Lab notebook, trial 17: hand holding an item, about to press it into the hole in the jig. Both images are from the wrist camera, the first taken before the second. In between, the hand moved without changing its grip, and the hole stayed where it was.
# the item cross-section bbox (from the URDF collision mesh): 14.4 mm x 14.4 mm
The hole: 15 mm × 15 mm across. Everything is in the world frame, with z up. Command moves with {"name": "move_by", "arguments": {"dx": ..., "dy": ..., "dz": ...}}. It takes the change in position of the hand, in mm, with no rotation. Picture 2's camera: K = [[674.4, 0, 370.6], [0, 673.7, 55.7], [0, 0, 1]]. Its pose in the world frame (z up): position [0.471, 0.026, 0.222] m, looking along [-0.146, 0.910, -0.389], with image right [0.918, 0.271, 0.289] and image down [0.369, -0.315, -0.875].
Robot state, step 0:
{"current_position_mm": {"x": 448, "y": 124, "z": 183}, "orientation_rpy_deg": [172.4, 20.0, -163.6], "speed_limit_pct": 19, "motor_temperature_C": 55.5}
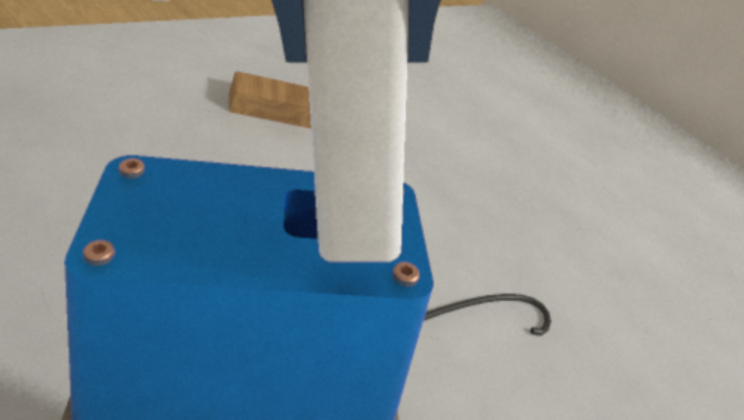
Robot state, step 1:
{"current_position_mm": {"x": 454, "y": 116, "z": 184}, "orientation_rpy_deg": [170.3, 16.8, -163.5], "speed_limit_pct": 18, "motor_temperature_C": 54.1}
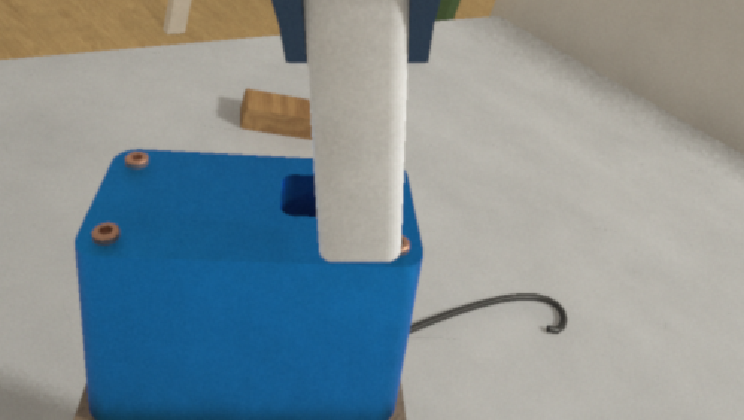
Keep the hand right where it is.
{"name": "move_by", "arguments": {"dx": 0, "dy": 0, "dz": 0}}

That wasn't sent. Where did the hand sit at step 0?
{"x": 448, "y": 124, "z": 183}
